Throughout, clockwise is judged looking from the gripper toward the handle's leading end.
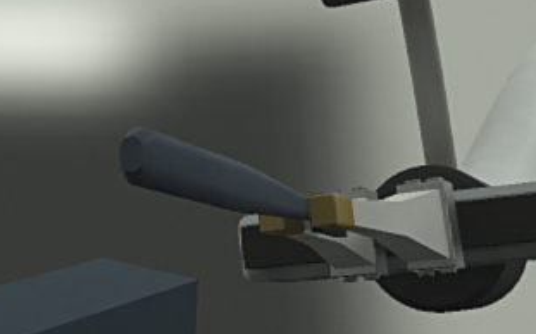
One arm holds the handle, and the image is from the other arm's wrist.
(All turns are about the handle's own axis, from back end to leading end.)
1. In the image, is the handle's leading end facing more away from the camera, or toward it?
Toward
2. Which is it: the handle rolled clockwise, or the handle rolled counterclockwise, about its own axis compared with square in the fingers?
Counterclockwise
